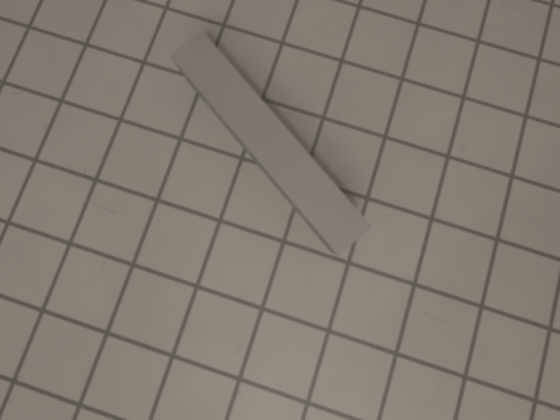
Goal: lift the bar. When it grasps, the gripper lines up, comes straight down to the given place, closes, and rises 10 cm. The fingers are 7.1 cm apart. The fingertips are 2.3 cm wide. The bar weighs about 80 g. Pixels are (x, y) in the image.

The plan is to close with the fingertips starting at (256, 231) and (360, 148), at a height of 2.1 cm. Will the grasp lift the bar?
Yes.
